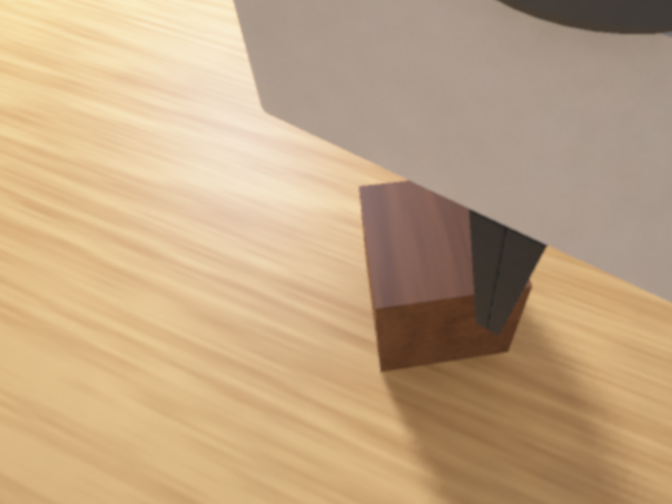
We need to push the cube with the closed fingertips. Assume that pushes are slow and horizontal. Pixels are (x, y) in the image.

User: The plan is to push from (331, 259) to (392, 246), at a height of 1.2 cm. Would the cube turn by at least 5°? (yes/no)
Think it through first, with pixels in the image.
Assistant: In the image, it goes mostly right.
The center of mass is at (436, 272). Projected to the push's height, it's at (434, 292).
The push's line passes above the center of mass.
Pushing right, above the center of mass, turns it clockwise.
Answer: yes
